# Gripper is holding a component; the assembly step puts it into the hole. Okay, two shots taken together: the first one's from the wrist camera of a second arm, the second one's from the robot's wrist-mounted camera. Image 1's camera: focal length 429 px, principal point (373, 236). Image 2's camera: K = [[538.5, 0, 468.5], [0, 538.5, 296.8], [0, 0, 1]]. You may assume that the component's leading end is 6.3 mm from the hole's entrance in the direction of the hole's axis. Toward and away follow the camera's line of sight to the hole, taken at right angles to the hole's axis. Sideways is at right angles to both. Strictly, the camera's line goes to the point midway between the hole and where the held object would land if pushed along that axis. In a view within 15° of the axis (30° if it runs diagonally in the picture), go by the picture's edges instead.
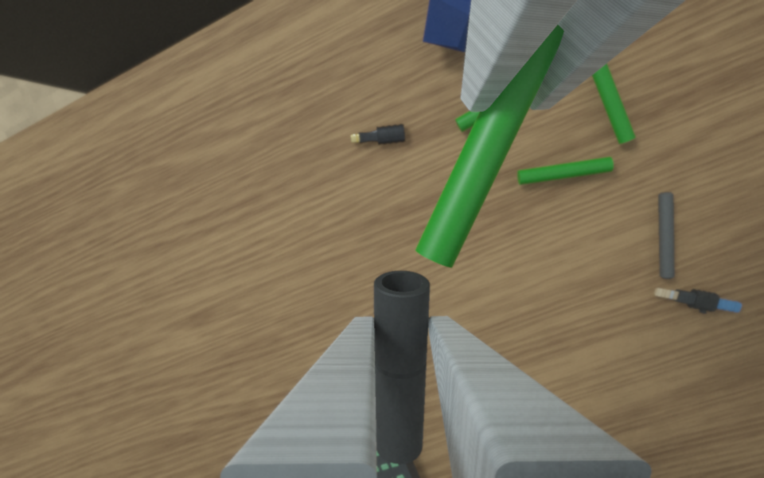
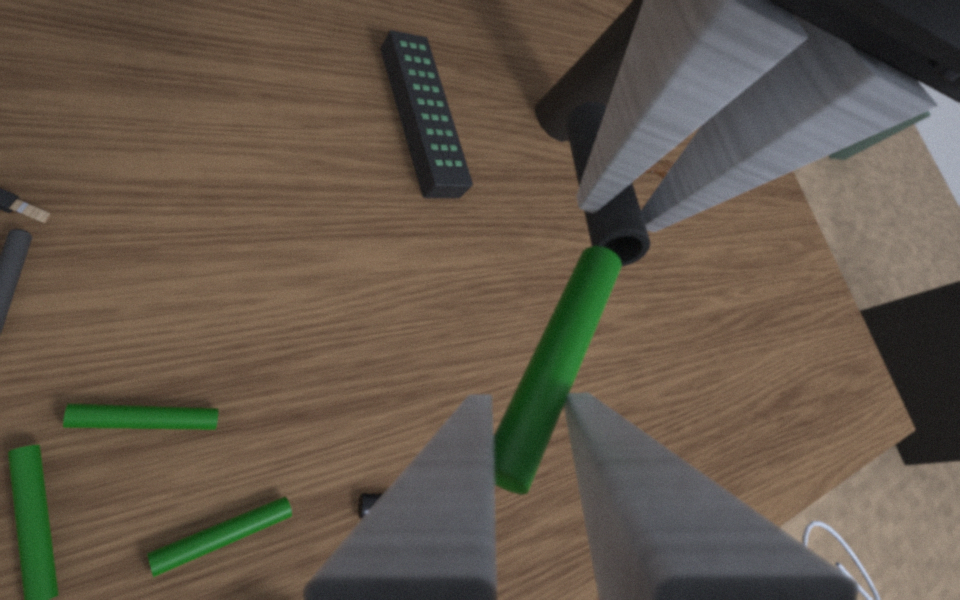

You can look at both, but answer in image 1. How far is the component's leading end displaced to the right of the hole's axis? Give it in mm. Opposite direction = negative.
7.6
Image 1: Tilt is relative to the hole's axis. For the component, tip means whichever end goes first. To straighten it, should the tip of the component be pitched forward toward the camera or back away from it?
The tip should be pitched back away from the camera.
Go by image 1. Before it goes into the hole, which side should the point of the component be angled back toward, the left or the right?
It should be angled back toward the right.
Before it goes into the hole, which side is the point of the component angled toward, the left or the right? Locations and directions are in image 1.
It's angled toward the left.
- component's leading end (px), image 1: (433, 258)
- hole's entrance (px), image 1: (401, 282)
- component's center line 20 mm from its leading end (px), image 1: (469, 182)
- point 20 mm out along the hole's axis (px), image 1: (403, 204)
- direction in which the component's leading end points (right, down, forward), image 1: [-0.41, 0.90, 0.14]
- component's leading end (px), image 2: (600, 261)
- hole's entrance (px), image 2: (621, 249)
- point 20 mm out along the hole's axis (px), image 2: (638, 315)
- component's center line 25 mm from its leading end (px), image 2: (564, 342)
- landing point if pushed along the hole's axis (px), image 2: (596, 242)
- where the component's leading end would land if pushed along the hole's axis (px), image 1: (432, 281)
